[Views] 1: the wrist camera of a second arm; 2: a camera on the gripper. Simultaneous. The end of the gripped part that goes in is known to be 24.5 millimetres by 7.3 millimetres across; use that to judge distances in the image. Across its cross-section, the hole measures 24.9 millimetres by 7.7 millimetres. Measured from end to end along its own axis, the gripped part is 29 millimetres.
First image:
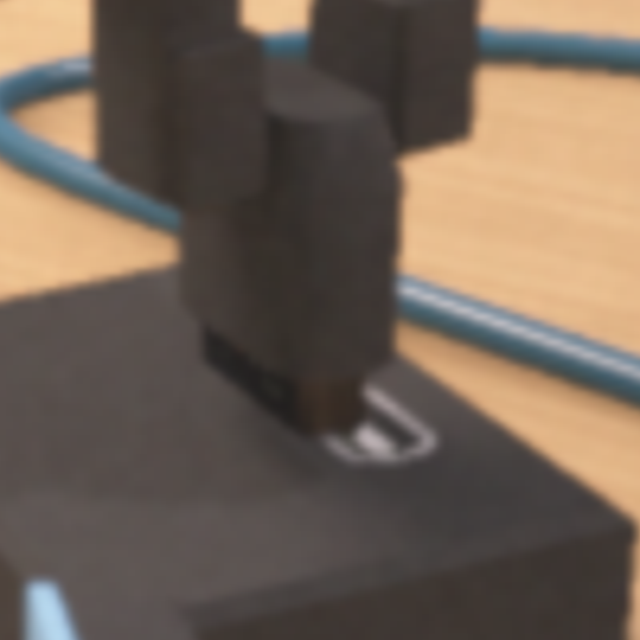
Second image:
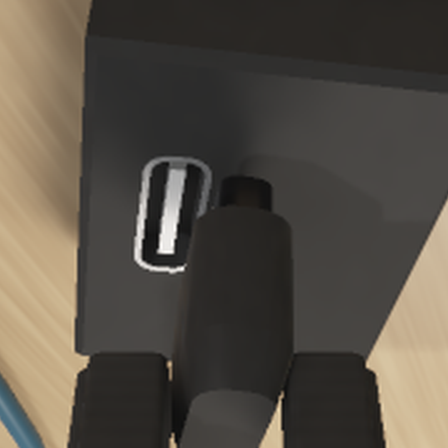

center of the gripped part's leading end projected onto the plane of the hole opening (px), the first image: (280, 441)
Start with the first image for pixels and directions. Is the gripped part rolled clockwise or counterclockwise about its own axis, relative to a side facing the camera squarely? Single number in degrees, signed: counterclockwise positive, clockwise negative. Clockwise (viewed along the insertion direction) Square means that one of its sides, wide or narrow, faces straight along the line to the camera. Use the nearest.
+27
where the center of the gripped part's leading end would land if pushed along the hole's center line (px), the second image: (233, 202)
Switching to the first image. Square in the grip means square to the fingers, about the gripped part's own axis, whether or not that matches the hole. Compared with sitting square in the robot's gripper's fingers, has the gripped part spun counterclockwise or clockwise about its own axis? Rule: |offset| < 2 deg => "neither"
clockwise
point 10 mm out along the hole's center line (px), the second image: (167, 273)
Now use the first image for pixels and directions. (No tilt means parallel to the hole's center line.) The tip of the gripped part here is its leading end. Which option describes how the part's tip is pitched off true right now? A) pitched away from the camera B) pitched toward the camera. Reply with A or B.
B
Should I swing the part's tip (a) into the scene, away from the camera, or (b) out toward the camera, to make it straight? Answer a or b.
a
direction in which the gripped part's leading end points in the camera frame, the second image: [0.04, -0.72, 0.69]
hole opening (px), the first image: (335, 404)
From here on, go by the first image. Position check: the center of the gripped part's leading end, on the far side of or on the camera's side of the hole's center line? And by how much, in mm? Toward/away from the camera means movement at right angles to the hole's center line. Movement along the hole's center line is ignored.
camera's side, 8 mm
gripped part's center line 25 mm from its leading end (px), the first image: (289, 136)
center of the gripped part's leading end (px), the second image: (233, 230)
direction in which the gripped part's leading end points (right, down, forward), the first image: [0.04, 0.89, 0.46]
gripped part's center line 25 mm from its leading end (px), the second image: (226, 396)
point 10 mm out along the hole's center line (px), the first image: (337, 310)
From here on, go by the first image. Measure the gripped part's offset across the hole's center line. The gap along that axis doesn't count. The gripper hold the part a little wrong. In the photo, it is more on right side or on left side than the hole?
Left side
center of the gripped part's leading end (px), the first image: (280, 392)
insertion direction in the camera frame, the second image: [0.00, -0.70, 0.71]
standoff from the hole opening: 5 mm
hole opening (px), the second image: (171, 218)
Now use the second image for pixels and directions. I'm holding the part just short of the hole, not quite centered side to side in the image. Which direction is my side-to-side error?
Rightward.
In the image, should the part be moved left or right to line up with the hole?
Left
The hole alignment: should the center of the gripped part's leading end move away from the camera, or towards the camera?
away
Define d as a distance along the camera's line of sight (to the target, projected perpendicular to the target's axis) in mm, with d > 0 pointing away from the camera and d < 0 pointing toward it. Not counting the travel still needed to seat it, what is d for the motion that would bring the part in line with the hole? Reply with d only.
4
